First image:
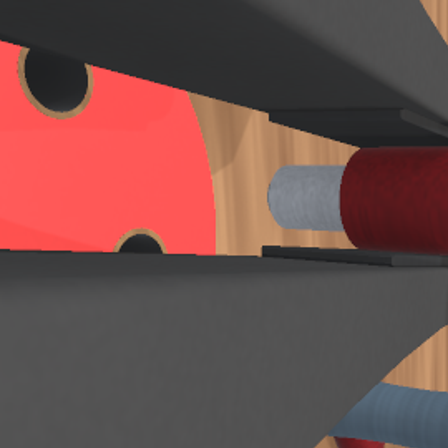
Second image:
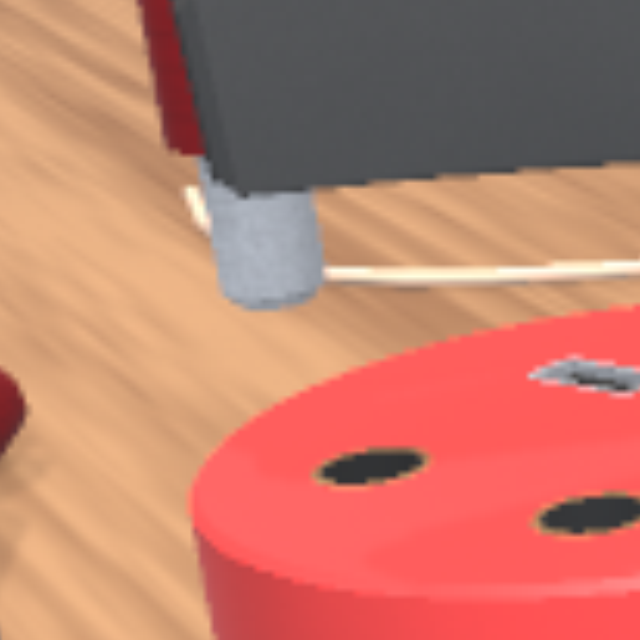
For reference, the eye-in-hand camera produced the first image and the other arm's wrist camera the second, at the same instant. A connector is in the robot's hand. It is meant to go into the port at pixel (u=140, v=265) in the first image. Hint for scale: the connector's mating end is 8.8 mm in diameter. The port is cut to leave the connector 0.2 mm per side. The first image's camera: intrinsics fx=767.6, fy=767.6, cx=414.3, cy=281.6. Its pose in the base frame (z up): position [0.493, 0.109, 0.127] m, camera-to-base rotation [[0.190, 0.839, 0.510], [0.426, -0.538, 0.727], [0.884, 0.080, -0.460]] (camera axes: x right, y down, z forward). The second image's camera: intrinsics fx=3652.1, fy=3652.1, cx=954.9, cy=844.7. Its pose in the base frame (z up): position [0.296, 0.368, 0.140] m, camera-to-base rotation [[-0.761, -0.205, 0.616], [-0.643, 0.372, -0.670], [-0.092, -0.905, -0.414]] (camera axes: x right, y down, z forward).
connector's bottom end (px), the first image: x=281, y=196
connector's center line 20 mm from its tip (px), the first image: x=407, y=200
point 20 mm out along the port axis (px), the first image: x=249, y=276
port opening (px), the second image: x=372, y=467
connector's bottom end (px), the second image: x=276, y=299
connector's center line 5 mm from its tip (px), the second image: x=266, y=241
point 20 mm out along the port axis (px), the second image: x=335, y=246
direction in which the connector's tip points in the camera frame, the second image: [0.09, 0.90, 0.42]
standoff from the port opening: 19.2 mm
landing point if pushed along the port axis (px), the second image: x=314, y=517
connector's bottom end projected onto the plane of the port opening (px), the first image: x=178, y=193
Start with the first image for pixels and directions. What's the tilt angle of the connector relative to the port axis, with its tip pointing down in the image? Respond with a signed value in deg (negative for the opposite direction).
0.4
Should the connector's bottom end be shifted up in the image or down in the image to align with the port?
down
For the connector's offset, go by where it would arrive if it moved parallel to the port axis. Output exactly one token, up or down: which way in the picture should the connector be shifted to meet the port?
down
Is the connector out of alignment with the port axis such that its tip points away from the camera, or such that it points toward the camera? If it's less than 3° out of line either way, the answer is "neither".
neither
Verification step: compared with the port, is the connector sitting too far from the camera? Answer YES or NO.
YES
